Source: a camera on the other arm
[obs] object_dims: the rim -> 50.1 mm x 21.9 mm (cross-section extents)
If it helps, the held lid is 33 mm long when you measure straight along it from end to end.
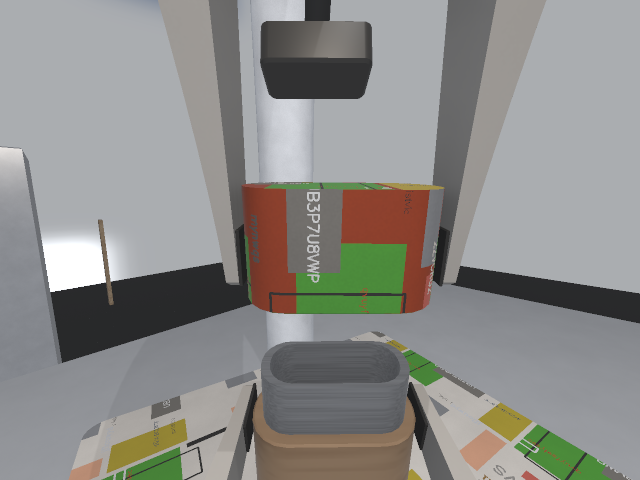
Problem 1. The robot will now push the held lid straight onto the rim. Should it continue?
Yes. It's lined up and straight, so push it straight on.
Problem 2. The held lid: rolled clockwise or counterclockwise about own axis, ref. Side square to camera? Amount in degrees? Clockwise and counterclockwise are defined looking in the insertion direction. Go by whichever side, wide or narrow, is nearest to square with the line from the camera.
6° counterclockwise
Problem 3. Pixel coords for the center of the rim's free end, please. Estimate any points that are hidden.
(334, 361)
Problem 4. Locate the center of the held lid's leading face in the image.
(338, 291)
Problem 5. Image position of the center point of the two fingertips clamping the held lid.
(339, 277)
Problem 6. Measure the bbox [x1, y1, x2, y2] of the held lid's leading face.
[248, 274, 429, 314]
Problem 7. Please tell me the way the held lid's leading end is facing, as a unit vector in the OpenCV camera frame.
[-0.01, 0.96, 0.27]
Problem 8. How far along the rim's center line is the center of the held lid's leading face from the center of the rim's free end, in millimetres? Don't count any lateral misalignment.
26 mm
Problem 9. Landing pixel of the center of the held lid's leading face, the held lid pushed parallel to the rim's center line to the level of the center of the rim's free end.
(336, 361)
